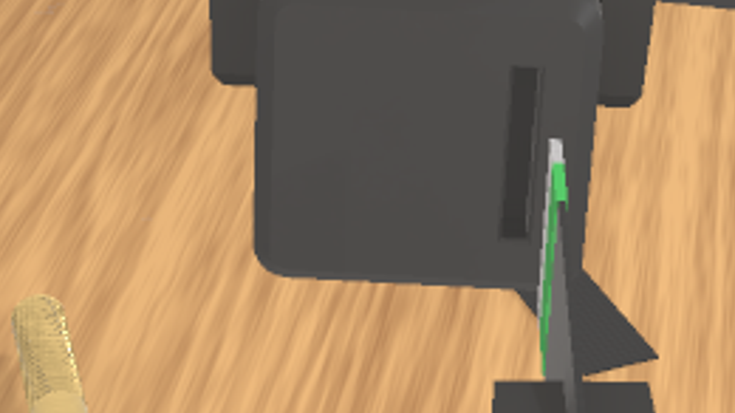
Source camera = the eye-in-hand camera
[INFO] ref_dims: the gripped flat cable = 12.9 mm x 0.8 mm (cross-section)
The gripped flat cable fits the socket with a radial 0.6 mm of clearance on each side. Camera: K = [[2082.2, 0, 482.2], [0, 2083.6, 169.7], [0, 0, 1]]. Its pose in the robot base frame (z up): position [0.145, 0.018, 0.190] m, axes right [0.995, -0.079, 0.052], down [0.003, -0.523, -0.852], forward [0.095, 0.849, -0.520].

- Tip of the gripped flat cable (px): (549, 223)
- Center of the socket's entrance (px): (520, 156)
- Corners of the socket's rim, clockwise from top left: (513, 68), (541, 69), (527, 241), (501, 239)
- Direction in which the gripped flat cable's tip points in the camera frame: [-0.01, -0.41, 0.91]
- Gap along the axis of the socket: 12.8 mm
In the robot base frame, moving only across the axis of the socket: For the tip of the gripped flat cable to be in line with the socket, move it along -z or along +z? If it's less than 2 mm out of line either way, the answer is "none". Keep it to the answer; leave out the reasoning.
none
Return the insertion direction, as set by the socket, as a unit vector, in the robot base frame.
[0.08, 0.99, -0.12]
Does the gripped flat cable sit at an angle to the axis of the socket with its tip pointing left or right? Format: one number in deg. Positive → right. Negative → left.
0
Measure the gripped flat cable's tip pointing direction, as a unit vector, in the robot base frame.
[0.08, 0.99, -0.12]
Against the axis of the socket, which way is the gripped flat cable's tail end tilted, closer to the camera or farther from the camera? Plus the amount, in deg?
0°
